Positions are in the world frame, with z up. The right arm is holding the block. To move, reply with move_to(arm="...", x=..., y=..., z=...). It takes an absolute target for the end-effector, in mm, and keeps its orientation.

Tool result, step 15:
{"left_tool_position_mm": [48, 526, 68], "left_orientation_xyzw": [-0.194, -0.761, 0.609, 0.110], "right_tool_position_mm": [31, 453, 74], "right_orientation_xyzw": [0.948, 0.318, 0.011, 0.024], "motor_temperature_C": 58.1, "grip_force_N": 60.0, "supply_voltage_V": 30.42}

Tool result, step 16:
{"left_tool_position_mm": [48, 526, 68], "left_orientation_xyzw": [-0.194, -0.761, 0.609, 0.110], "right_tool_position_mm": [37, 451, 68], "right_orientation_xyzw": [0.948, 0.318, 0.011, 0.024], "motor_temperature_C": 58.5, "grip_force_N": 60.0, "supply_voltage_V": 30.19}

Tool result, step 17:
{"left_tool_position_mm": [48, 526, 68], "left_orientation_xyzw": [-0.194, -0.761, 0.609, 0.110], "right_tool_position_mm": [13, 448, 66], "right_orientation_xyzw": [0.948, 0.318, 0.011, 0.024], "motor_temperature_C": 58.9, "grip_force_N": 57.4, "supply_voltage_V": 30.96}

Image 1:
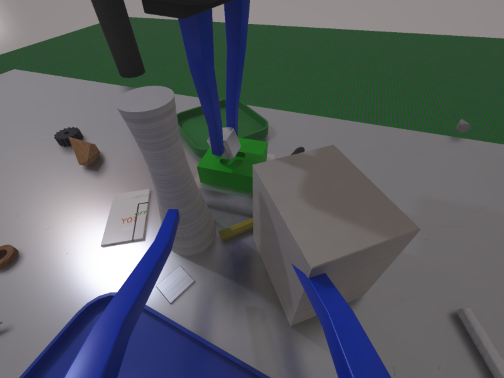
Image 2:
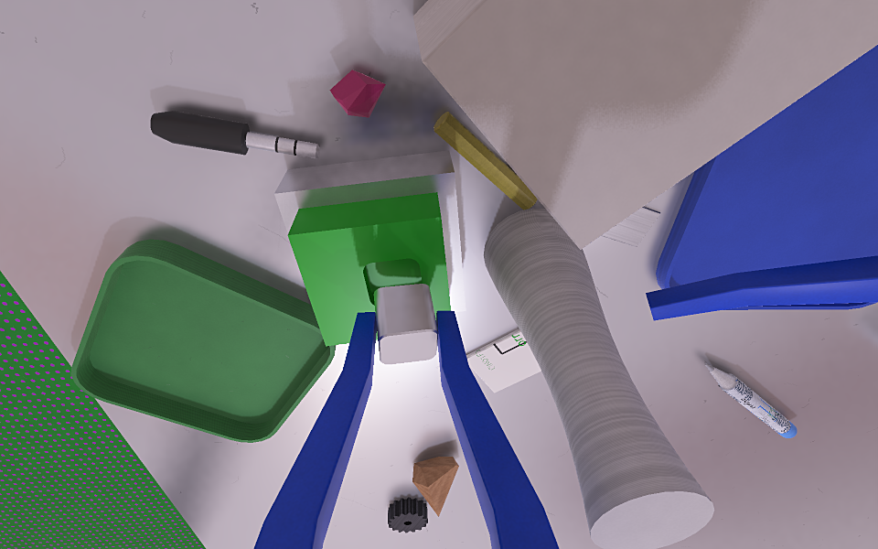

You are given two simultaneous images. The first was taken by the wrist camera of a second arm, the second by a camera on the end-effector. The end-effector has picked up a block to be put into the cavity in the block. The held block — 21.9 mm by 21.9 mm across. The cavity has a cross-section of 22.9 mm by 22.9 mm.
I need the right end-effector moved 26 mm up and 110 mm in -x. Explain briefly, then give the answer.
Now at [13, 448, 66]
Move by [-110, 0, 26]
x: 13 - 110 = -97
y: 448 + 0 = 448
z: 66 + 26 = 92
=> move_to(arm="right", x=-97, y=448, z=92)

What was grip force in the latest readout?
57.4 N

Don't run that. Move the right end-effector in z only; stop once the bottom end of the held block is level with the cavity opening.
move_to(arm="right", x=13, y=448, z=57)
